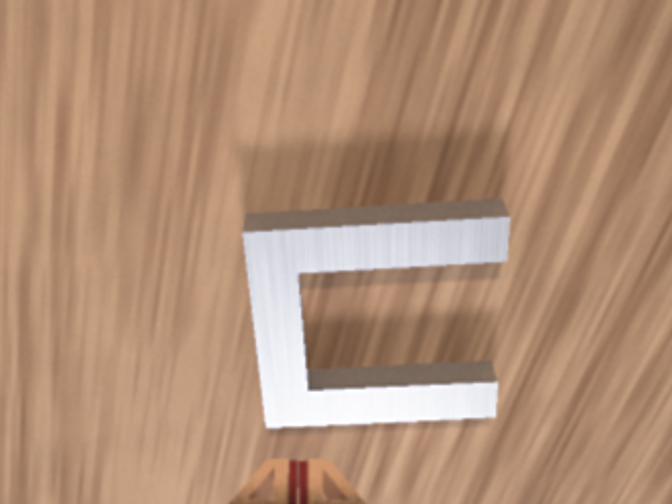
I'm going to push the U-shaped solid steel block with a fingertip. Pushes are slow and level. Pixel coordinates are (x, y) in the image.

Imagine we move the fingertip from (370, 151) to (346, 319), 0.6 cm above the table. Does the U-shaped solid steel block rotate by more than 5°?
No
